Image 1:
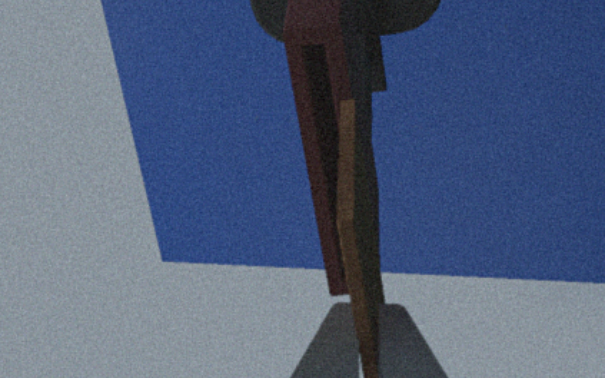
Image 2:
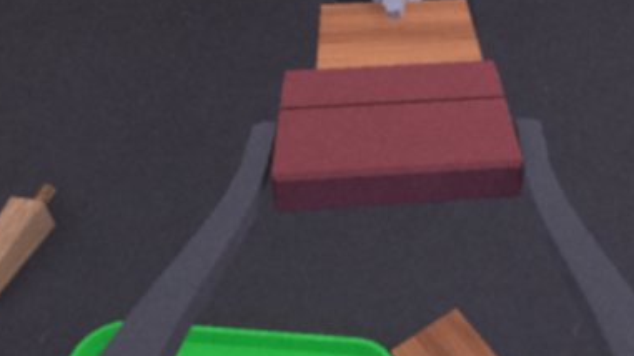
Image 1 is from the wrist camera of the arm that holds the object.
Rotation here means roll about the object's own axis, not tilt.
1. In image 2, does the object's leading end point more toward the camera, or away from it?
Toward

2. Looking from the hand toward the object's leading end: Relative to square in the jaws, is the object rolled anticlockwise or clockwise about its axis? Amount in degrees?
10° anticlockwise

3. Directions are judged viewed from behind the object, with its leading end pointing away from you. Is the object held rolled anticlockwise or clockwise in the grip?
Anticlockwise

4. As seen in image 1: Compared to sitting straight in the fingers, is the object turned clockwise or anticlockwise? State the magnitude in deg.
10° anticlockwise
